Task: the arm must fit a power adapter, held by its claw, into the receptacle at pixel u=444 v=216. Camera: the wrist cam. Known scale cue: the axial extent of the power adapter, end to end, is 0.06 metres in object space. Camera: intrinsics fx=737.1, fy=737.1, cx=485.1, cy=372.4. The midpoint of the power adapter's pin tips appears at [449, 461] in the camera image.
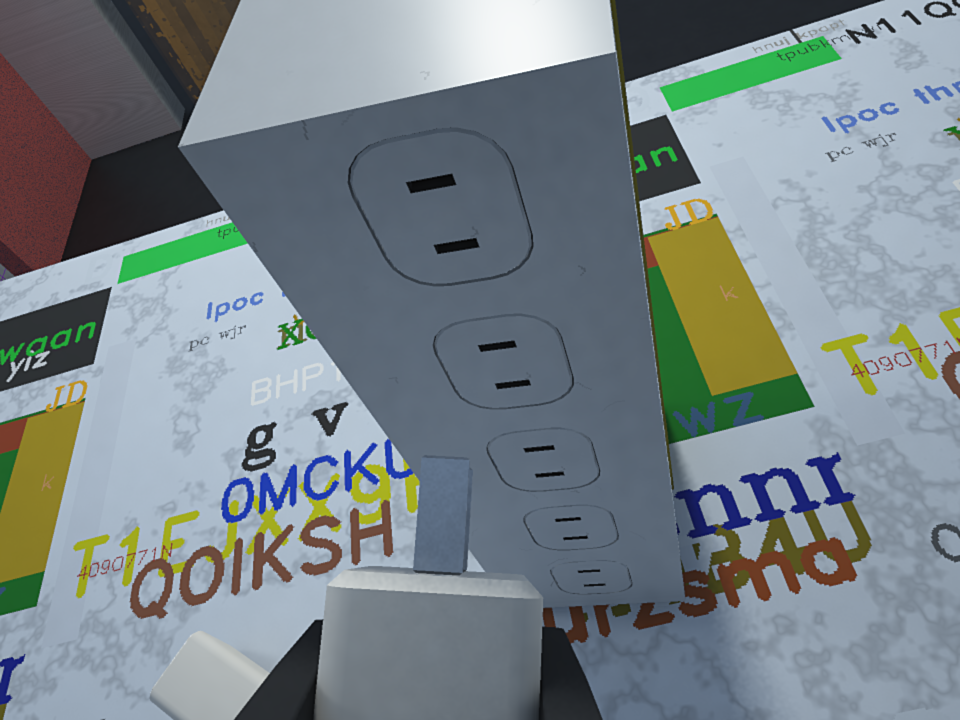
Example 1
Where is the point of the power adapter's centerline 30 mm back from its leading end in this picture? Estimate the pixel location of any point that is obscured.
[433, 689]

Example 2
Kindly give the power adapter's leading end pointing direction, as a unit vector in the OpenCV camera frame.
[0.06, -0.97, 0.23]

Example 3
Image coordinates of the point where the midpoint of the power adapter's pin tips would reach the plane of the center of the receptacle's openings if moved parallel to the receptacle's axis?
[461, 287]

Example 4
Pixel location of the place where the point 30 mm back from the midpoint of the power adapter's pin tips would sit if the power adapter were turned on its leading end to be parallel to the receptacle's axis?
[433, 688]

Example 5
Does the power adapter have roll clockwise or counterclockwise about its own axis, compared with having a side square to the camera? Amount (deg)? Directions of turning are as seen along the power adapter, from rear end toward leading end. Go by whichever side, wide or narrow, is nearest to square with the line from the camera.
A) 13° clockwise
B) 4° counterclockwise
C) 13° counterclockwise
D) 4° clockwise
B

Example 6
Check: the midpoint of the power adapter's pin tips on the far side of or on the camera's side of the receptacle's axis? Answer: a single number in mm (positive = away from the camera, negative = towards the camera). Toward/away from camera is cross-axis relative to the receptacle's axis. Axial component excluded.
15.6

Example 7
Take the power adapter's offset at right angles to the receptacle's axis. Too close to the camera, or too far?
Too far.

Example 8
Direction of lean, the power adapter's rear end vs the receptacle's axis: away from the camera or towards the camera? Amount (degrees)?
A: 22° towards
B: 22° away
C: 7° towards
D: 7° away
B

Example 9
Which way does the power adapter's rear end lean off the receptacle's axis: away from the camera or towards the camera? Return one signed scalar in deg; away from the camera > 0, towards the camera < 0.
22

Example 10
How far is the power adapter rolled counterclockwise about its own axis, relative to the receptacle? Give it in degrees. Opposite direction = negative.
-15

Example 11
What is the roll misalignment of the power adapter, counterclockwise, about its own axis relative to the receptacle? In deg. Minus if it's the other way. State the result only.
-15
